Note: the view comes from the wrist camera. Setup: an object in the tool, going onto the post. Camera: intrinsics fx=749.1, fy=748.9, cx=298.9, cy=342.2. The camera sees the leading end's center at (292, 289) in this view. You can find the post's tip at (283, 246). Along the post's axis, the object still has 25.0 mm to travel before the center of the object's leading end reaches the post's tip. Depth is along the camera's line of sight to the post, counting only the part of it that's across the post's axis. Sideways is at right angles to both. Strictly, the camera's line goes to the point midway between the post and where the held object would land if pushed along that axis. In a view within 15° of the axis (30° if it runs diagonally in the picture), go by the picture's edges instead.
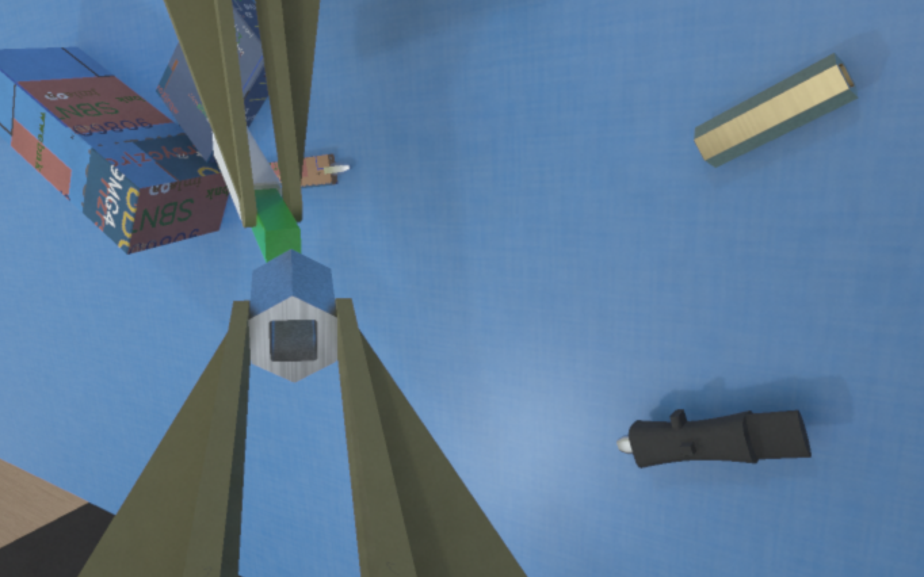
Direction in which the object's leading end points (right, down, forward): [-0.02, -0.51, 0.86]
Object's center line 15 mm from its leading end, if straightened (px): (306, 319)
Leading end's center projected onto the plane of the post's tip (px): (272, 248)
